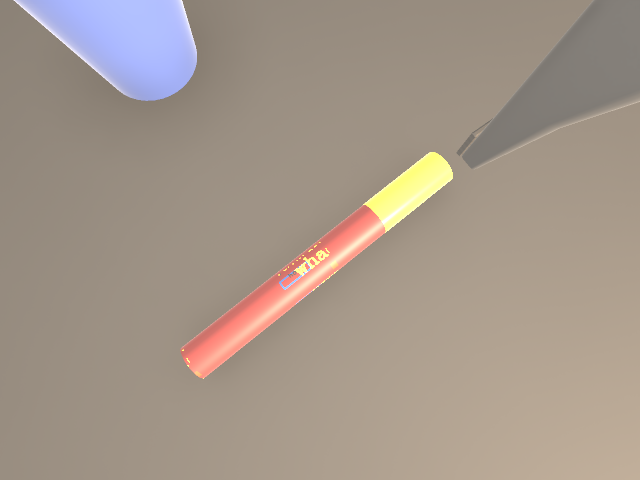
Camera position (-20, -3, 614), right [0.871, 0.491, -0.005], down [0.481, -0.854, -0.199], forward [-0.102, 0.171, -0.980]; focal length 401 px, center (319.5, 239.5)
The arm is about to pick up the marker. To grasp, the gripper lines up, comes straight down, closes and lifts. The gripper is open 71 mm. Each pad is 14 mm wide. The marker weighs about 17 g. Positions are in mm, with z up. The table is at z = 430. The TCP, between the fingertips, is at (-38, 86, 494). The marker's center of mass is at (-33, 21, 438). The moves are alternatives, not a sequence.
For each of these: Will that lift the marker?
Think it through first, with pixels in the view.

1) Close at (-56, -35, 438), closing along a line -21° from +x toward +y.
Open fingertips: (162, 281) and (261, 415)
Their height above the table: 8 mm
Way in: clear.
The fingers overlap it by 8 mm from their tips.
Width at the pads: 15 mm
Once gripped, the pads press on it about 5° from head-on.
Weight: about 17 g
Center of mass: (322, 259), 61 mm horizontally from the middle of where it's gripped
The pads can hold that.
Answer: Yes

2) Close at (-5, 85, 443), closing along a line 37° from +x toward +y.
Open fingertips: (367, 174) and (522, 154)
Their height above the table: 13 mm
Way in: clear.
The fingers overlap it by 3 mm from their tips.
They meet a corner or a slope.
That's too steep for friction to hold.
Answer: No

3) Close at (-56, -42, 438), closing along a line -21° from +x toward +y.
Open fingertips: (154, 294) and (253, 429)
Their height above the table: 8 mm
Way in: clear.
The fingers overlap it by 8 mm from their tips.
Width at the pads: 15 mm
Once gripped, the pads press on it about 5° from head-on.
Weight: about 17 g
Center of mass: (322, 259), 67 mm horizontally from the middle of where it's gripped
The pads can hold that.
Answer: Yes

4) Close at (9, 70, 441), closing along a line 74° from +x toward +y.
Open fingertips: (404, 265) and (510, 157)
Their height above the table: 11 mm
Way in: clear.
Between the pads: nothing. They close 5 mm to the side of it.
Answer: No

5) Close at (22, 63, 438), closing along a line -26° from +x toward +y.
Open fingertips: (426, 174) and (526, 302)
Their height above the table: 8 mm
Way in: a finger hits the marker at (443, 159).
Answer: No

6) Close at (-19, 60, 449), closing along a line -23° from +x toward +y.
Open fingertips: (343, 131) and (448, 257)
Their height above the table: 19 mm
Way in: clear.
Between the pads: nothing. They close 3 mm short of it.
Answer: No
